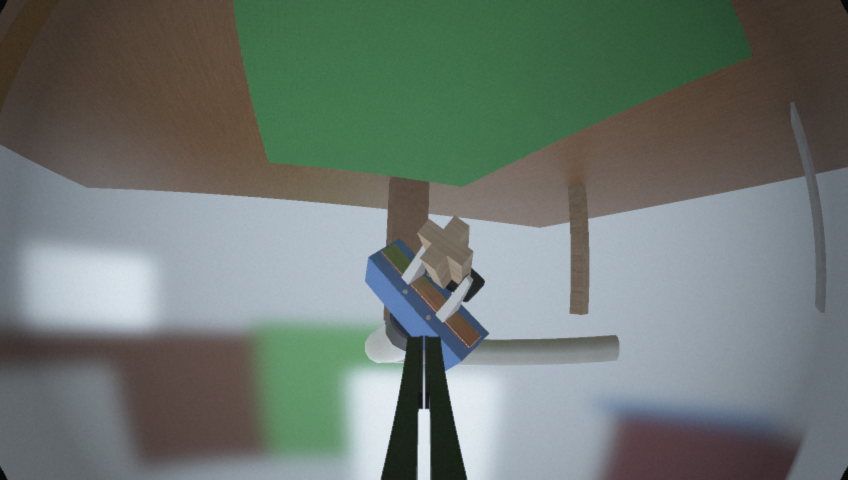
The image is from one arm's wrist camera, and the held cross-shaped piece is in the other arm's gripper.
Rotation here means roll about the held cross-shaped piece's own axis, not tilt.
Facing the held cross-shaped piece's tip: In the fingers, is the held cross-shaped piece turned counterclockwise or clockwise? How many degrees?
counterclockwise, 8.6°
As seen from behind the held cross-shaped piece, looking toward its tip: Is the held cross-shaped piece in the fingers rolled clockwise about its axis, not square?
yes
